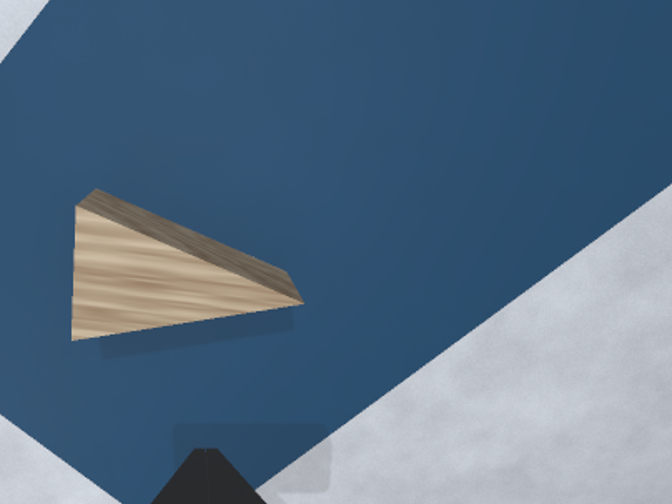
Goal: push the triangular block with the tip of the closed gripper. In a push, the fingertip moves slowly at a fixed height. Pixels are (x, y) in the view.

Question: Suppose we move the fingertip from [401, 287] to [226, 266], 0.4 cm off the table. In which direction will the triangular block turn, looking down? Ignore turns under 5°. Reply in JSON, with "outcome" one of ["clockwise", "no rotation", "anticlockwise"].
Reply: {"outcome": "no rotation"}
